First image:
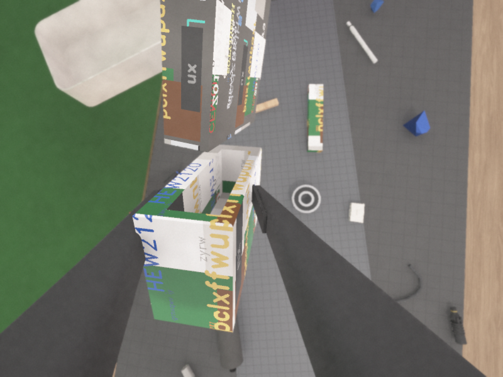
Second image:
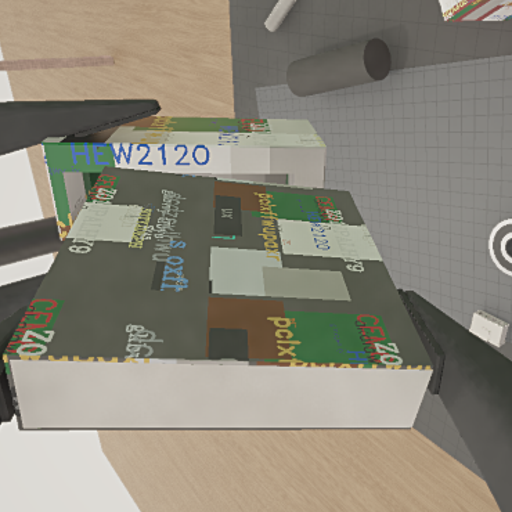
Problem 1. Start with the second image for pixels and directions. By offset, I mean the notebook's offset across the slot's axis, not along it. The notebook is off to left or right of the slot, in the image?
Right
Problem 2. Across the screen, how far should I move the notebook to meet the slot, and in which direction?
16.4 mm to the left
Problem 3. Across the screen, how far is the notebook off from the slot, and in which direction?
16.4 mm to the right
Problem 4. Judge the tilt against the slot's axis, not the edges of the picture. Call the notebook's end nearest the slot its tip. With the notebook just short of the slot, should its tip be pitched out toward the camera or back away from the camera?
Back away from the camera
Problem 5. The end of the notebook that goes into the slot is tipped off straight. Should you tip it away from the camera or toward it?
away
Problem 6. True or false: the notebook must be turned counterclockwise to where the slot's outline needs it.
True
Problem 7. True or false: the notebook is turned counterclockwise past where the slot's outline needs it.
False
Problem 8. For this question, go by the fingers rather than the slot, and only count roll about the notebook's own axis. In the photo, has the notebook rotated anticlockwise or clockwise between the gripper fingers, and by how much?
It has rotated 6° clockwise between the fingers.
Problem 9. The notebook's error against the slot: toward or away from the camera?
Toward
